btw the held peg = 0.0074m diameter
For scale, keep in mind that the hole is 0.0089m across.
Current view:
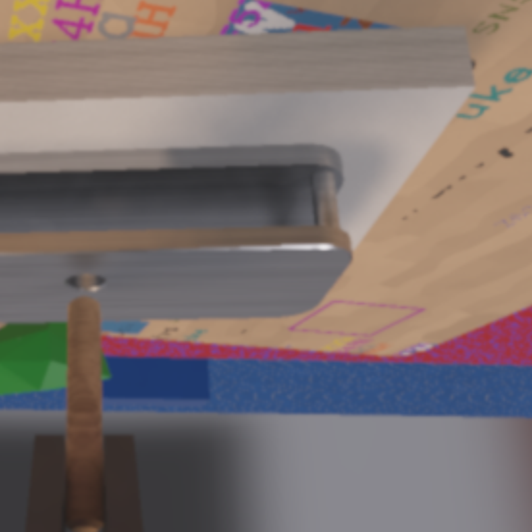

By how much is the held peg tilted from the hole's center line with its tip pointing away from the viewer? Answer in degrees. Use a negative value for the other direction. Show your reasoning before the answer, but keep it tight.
If it were straight, the held peg would be seen about 69° from end-on
It's seen about 55° from end-on
Its tail end leans 69 - 55 = 14° toward the viewer, so its tip points away from the viewer
Answer: 14
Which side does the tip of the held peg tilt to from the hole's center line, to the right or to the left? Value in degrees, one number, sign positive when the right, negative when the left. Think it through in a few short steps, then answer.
Tip at [84, 302]
50 mm back along its center line: [84, 517]
If it were straight, that would be at [84, 528]
The difference has a component of 0.5 px to the left
At about 5.0 px/mm, that's 0.5 / 5.0 = 0.1 mm
Its tail end leans asin(0.1 / 50) = 0° that way
Answer: 0
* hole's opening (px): [86, 282]
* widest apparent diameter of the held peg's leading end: 22 px
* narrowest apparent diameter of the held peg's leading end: 13 px
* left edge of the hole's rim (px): [66, 282]
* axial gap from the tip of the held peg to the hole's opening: 4.8 mm
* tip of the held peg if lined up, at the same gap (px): [86, 302]
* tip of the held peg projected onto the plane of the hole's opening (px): [84, 282]
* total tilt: 14°
